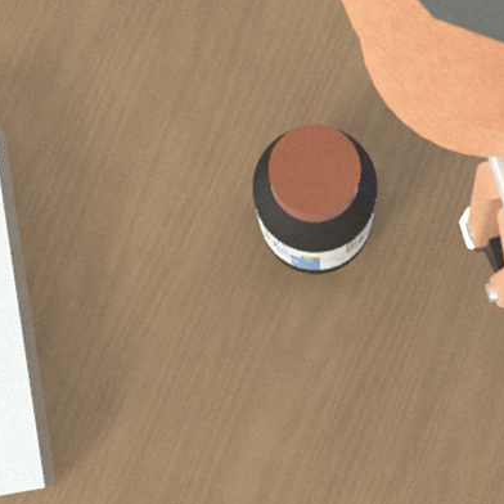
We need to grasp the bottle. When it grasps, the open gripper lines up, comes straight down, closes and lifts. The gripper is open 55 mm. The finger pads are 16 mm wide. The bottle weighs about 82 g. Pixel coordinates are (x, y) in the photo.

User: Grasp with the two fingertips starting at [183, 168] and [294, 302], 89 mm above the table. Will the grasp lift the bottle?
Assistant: No
